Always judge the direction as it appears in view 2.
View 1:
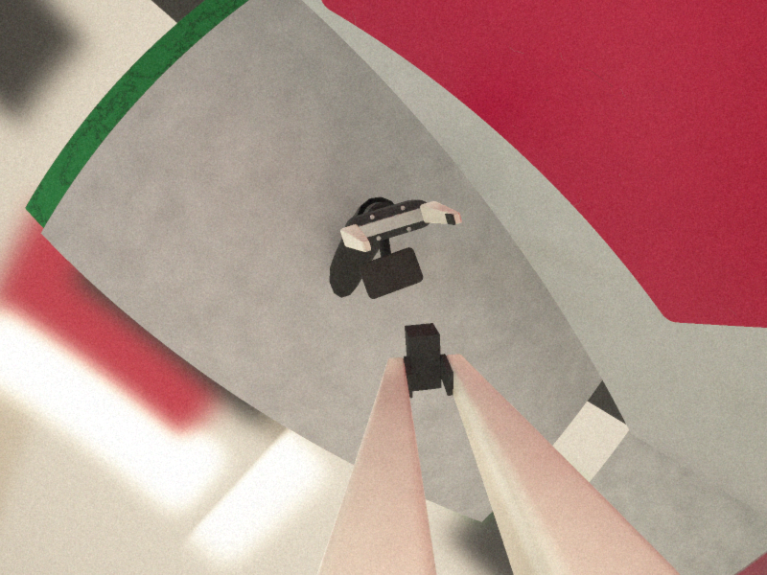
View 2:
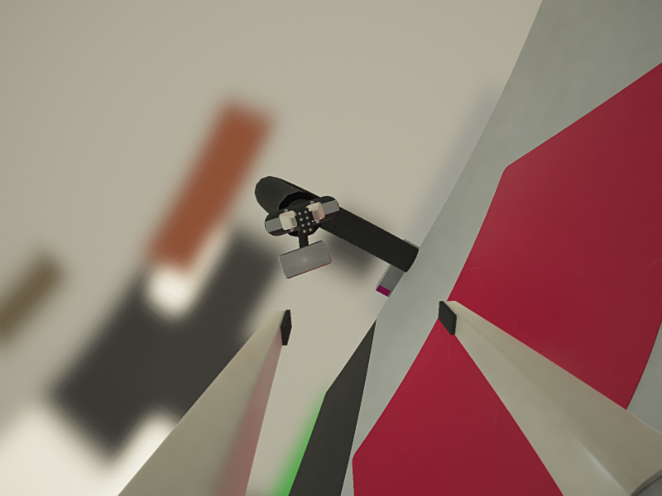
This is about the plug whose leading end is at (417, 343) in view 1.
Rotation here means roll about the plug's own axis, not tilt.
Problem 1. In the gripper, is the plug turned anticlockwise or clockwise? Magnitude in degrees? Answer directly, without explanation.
2.1° clockwise
